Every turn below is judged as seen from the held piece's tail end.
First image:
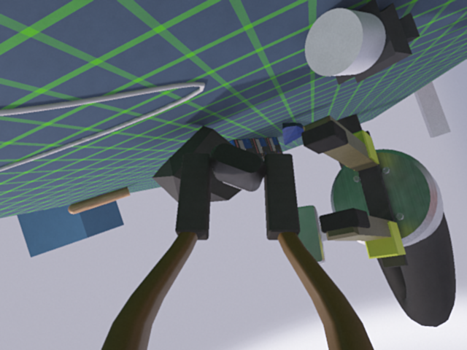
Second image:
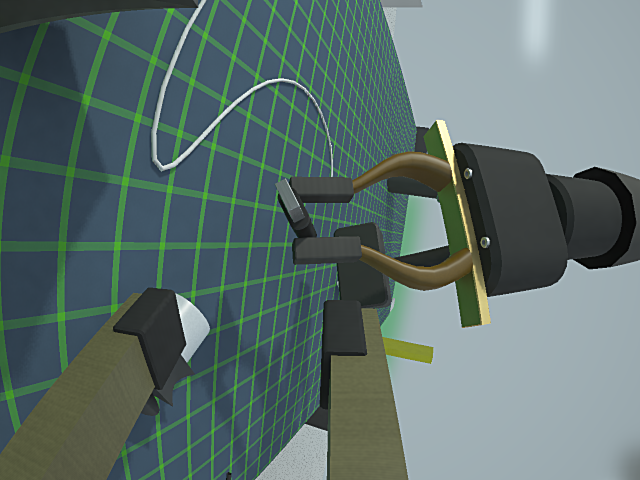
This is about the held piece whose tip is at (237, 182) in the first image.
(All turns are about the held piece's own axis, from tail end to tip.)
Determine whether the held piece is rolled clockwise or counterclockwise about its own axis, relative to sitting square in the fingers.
clockwise
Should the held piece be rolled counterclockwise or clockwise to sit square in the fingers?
counterclockwise
